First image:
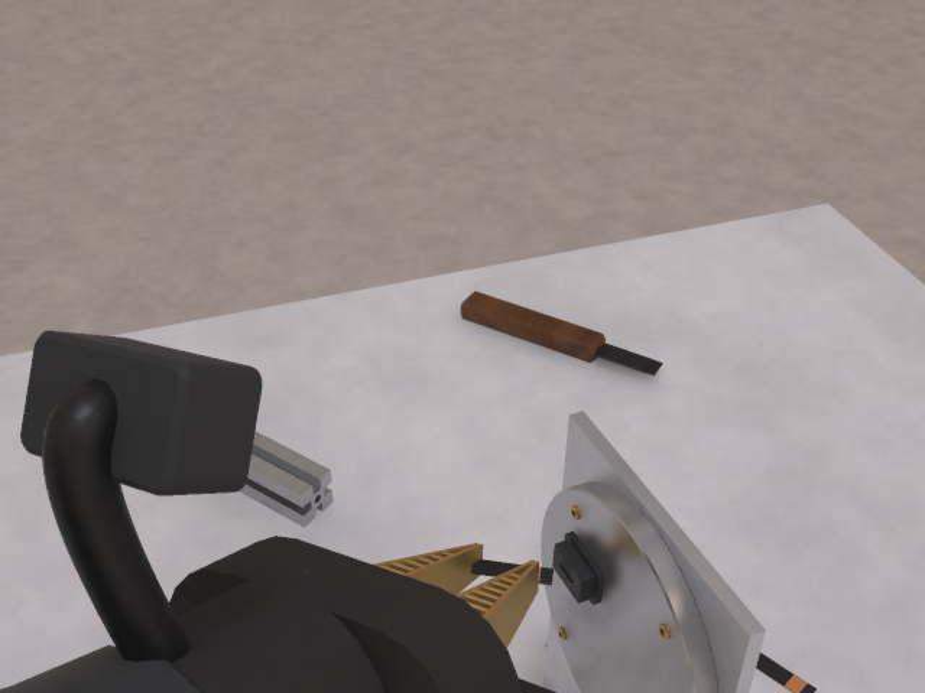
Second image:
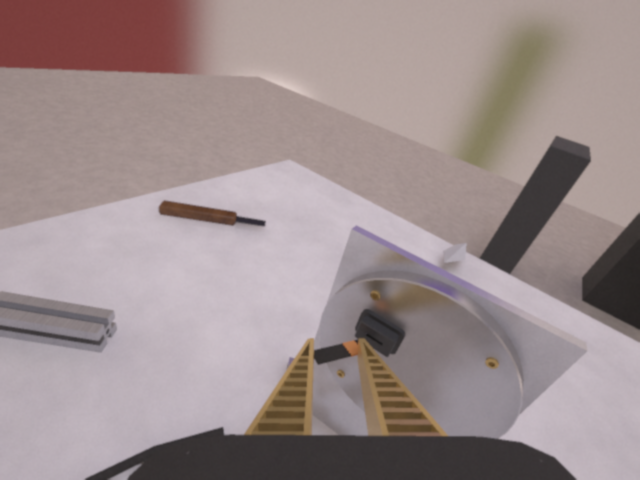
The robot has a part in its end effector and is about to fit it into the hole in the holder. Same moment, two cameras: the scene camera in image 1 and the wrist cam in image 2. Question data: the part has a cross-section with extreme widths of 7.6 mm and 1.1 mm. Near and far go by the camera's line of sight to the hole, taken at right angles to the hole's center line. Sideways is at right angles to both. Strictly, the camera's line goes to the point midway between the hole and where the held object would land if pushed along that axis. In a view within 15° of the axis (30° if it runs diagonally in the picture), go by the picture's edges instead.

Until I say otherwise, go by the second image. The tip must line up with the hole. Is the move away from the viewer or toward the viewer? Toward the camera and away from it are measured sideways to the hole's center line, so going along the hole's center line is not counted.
Toward

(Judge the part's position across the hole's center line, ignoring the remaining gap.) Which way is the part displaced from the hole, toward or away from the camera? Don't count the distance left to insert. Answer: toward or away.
away

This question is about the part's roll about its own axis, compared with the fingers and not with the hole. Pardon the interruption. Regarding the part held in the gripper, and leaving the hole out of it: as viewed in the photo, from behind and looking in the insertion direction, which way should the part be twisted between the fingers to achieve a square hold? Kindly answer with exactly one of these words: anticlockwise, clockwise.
anticlockwise

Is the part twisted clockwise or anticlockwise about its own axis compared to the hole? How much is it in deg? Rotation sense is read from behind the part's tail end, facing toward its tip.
Anticlockwise, 12°

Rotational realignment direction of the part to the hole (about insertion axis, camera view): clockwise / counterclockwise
clockwise

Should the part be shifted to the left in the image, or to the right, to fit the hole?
It should be shifted to the right.

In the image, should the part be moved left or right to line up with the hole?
Right

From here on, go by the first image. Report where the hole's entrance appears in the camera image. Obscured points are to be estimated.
[565, 573]

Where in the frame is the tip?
[552, 577]

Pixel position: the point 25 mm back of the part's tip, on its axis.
[473, 566]

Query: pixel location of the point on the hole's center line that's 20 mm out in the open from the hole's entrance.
[508, 593]

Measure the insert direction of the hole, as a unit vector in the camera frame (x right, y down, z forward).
[0.91, -0.24, 0.34]

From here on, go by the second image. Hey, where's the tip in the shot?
[365, 345]

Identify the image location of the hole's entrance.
[373, 339]

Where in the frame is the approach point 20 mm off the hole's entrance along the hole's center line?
[354, 370]

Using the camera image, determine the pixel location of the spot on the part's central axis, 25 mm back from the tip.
[315, 357]

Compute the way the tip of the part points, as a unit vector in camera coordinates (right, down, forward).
[0.88, -0.05, 0.48]

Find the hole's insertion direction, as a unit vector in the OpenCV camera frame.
[0.52, -0.38, 0.77]

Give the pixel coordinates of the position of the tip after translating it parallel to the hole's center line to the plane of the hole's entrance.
[369, 340]

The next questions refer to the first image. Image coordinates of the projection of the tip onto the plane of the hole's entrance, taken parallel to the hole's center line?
[562, 573]
